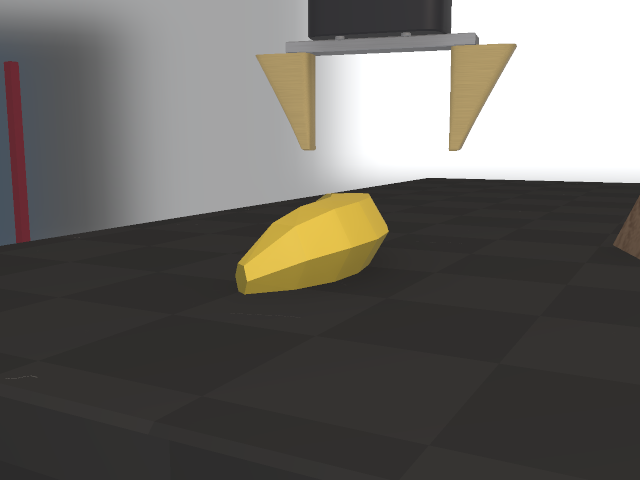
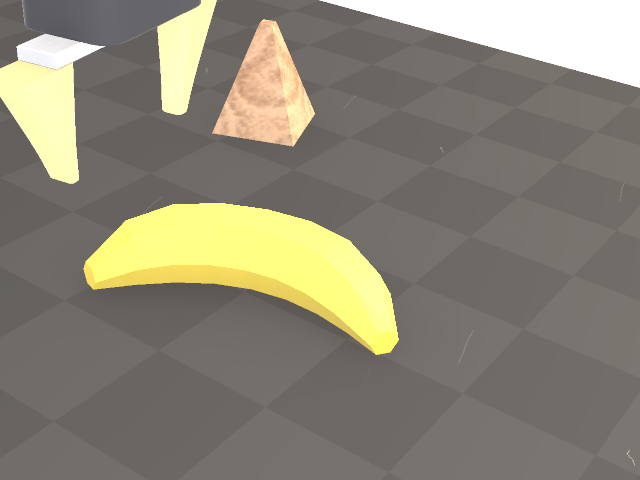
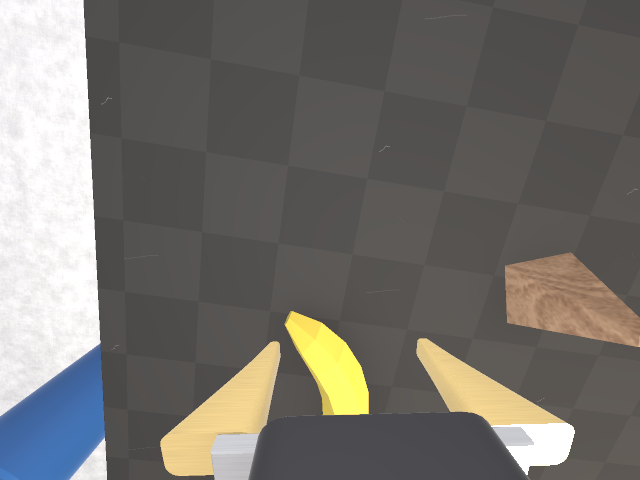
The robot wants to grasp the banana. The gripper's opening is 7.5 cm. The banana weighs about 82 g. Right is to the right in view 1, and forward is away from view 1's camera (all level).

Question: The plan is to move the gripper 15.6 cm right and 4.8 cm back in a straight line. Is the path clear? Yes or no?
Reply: No
